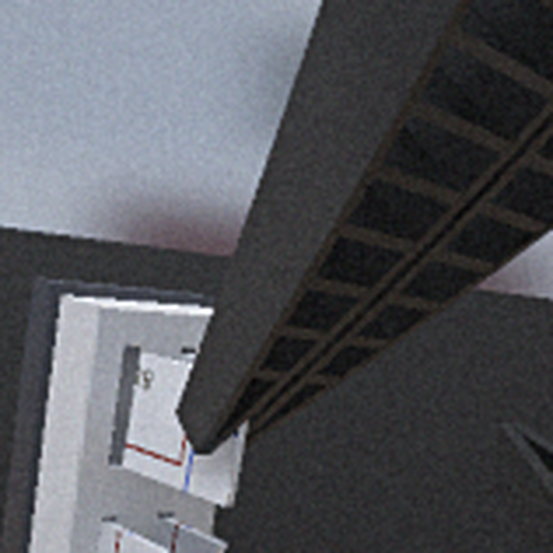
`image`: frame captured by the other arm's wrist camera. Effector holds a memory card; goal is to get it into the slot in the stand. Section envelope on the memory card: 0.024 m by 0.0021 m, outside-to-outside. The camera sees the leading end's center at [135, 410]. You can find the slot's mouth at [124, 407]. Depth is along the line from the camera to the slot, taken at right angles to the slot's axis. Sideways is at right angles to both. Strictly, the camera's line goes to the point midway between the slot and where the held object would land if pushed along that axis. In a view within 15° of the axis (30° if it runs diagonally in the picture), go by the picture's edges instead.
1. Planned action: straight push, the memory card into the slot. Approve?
Not yet. Turn the memory card 3° anticlockwise, as seen from its back end. Then guide it straight in.
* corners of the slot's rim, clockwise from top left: [124, 345], [141, 346], [125, 467], [108, 467]
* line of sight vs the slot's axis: 39°
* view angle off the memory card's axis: 39°
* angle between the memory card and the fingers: 50°
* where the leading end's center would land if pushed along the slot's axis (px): [126, 407]
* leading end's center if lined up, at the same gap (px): [134, 410]
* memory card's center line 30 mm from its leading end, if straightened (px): [232, 444]
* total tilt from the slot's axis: 1°
